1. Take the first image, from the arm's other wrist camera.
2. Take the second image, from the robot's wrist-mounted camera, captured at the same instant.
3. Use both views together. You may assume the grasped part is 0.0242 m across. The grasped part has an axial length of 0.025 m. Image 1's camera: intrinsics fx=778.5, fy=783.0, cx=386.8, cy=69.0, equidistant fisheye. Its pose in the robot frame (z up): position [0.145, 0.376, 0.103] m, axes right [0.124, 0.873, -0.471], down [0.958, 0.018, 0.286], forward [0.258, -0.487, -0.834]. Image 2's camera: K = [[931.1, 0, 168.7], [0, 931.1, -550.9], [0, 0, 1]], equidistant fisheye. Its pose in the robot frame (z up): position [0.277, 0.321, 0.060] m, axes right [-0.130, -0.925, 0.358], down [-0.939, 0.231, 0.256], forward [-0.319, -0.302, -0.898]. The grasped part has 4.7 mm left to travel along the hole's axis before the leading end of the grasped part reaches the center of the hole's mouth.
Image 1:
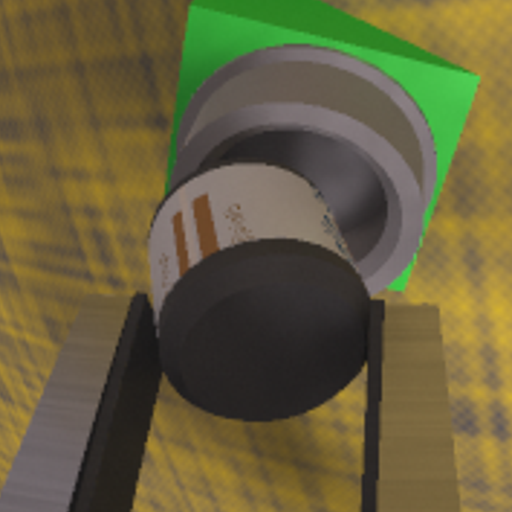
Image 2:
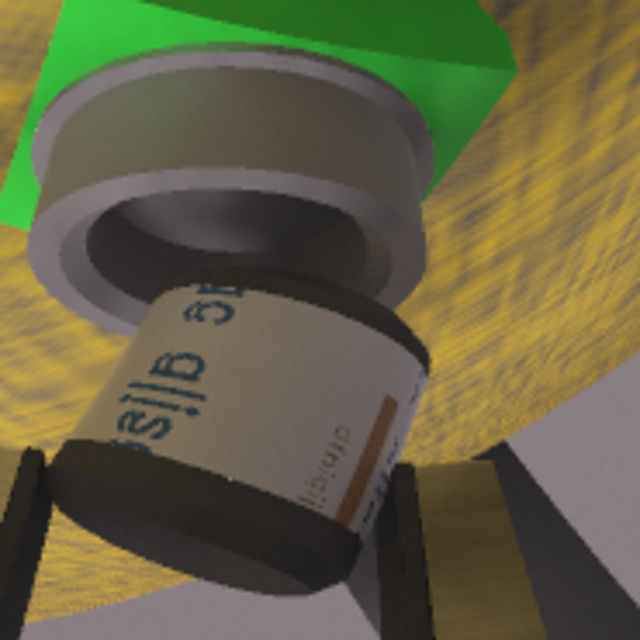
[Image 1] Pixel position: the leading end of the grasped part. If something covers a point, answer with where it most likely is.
(239, 231)
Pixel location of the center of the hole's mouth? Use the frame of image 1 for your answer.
(294, 216)
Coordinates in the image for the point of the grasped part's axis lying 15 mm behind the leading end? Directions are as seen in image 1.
(258, 301)
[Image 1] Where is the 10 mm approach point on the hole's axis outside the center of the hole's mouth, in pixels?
(284, 264)
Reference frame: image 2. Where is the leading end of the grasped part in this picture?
(300, 322)
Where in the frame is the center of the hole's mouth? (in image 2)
(225, 275)
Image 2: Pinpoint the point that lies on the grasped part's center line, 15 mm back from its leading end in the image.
(232, 460)
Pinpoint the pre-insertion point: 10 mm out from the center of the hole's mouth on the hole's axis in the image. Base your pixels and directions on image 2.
(218, 365)
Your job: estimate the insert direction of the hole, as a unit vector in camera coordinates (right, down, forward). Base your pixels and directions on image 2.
[0.09, -0.14, 0.98]
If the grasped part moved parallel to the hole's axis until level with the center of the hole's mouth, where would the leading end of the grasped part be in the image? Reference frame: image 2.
(300, 281)
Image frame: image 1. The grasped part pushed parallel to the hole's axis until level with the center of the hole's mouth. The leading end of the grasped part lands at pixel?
(245, 210)
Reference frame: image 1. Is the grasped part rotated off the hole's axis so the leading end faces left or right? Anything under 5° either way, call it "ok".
Left
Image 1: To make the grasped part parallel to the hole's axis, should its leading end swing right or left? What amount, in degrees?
18° right
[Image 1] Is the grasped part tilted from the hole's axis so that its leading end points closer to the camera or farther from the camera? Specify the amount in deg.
9° farther
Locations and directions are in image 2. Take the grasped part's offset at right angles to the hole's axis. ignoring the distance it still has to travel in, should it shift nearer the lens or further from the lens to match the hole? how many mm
nearer the lens, 1 mm
